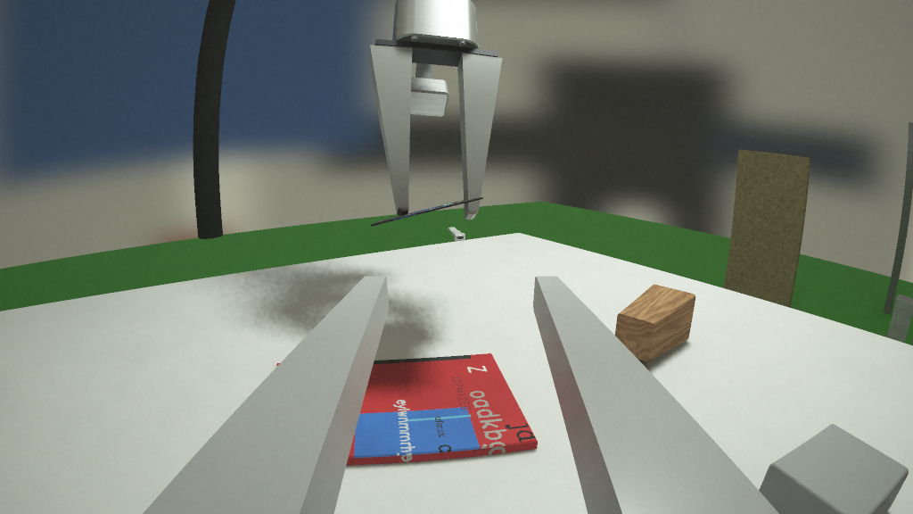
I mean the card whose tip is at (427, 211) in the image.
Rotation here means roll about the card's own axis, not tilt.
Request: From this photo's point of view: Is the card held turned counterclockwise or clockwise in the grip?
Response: counterclockwise

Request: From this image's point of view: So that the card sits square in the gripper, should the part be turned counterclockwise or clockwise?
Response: clockwise

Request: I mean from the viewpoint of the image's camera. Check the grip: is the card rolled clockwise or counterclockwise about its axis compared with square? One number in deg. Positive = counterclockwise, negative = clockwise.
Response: +16

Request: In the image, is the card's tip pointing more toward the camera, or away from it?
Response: toward
